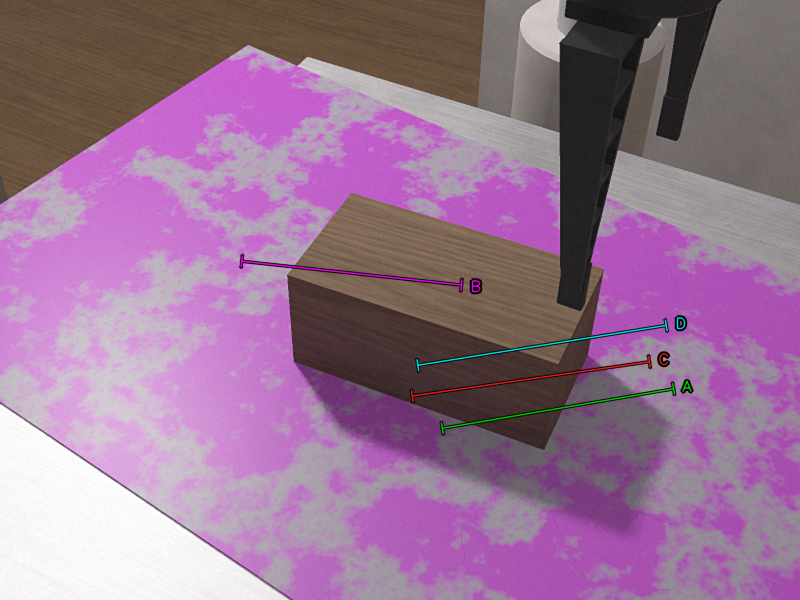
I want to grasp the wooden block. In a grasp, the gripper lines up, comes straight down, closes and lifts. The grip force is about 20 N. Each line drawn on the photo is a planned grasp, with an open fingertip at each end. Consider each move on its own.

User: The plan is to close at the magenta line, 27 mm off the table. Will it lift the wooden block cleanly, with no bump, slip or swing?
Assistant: No

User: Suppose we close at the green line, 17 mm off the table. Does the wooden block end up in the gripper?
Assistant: No.
